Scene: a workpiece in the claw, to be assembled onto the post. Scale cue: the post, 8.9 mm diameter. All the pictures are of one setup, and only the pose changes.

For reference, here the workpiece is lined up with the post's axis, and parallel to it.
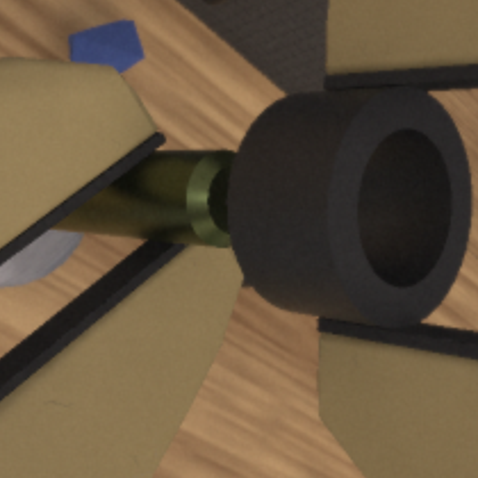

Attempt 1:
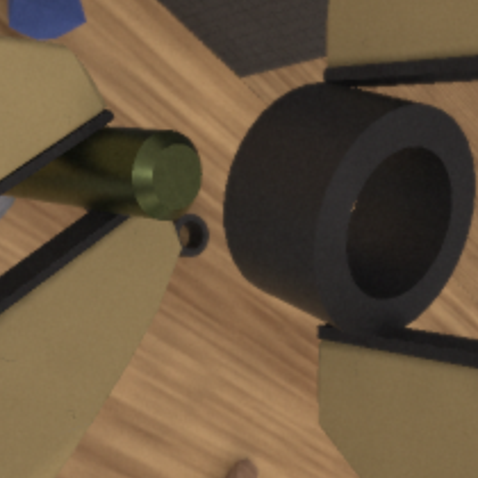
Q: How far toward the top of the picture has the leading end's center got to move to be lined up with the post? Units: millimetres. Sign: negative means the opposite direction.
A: 0.0
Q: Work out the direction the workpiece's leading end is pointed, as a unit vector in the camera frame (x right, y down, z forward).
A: [-0.73, -0.27, 0.62]

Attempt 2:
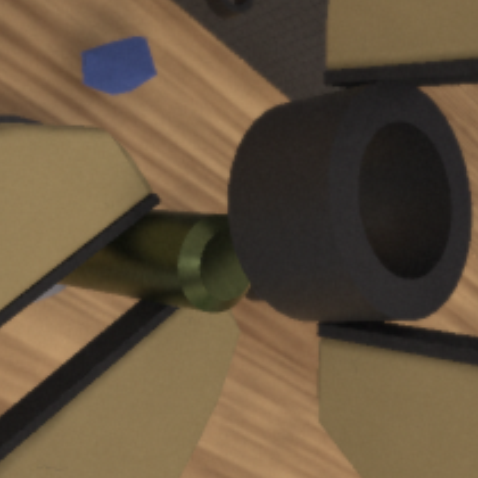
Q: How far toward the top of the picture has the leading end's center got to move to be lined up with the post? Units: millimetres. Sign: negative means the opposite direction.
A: -5.2
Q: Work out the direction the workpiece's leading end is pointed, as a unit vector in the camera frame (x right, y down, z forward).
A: [-0.79, 0.07, 0.61]

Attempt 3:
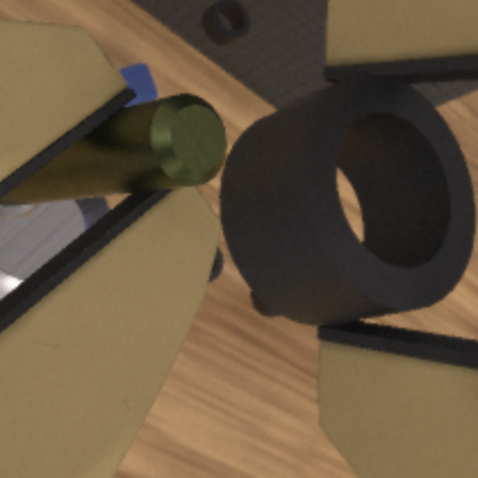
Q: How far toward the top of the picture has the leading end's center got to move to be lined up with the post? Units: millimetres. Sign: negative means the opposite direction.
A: 8.1
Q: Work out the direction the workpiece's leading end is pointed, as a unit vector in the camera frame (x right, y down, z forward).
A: [-0.69, 0.19, 0.70]

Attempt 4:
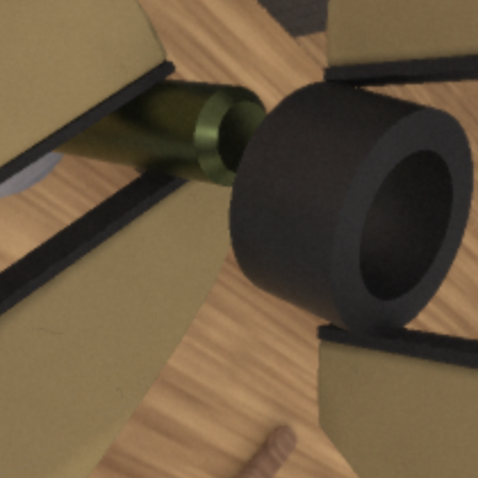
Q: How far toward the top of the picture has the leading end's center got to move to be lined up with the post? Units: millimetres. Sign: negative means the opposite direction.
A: 3.4
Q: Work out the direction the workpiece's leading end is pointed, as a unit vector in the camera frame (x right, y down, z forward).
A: [-0.79, -0.30, 0.54]

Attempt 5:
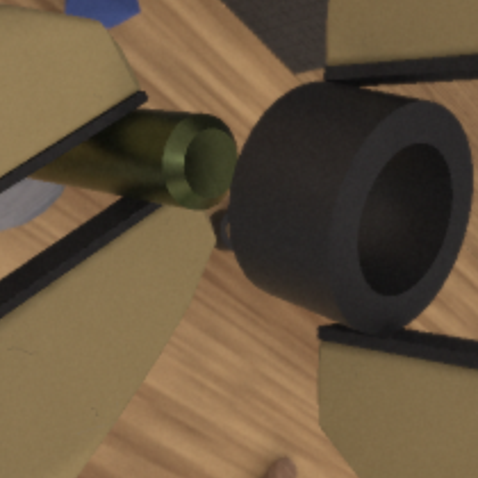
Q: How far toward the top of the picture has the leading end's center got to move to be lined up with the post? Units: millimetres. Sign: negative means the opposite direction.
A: 1.1
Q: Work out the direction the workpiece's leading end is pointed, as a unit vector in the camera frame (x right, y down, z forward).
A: [-0.78, -0.25, 0.57]

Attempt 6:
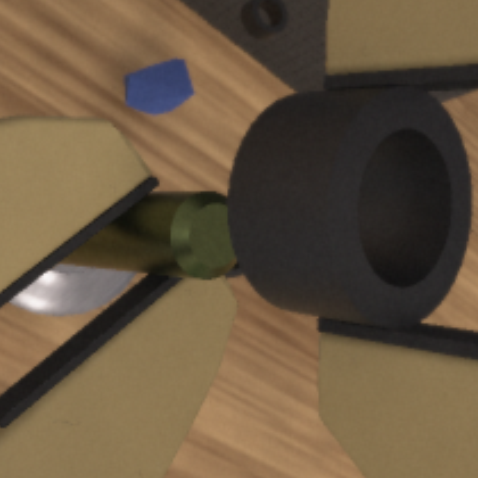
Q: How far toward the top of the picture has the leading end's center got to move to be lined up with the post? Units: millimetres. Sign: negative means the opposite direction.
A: -3.1
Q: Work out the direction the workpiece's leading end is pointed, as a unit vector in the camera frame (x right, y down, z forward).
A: [-0.79, -0.06, 0.62]
